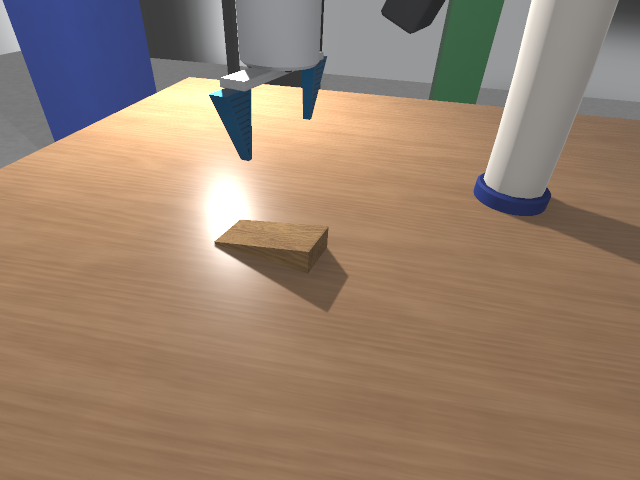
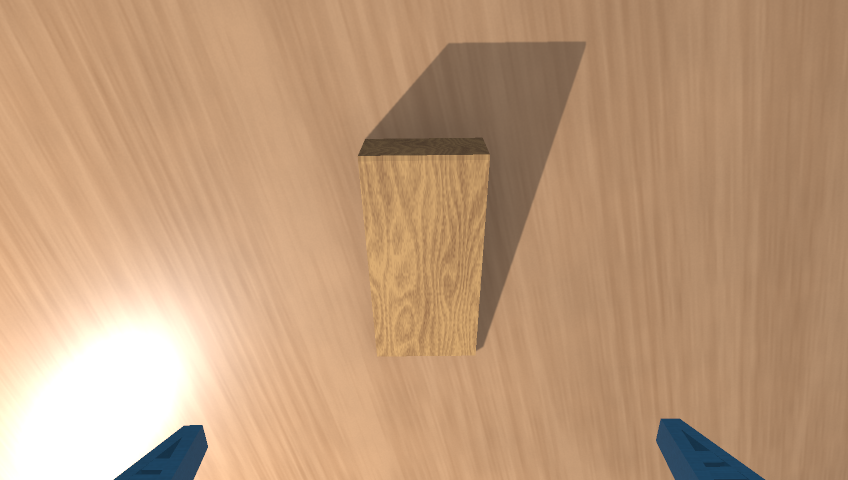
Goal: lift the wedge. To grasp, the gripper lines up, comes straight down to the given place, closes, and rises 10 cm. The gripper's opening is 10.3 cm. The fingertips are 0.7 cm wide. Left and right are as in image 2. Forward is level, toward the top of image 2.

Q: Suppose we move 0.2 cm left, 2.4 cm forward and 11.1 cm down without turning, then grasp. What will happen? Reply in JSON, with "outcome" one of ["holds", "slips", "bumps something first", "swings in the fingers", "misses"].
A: {"outcome": "holds"}

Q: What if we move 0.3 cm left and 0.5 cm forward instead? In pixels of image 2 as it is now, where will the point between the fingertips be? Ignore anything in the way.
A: (418, 416)

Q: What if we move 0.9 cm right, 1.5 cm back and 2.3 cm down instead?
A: (461, 411)
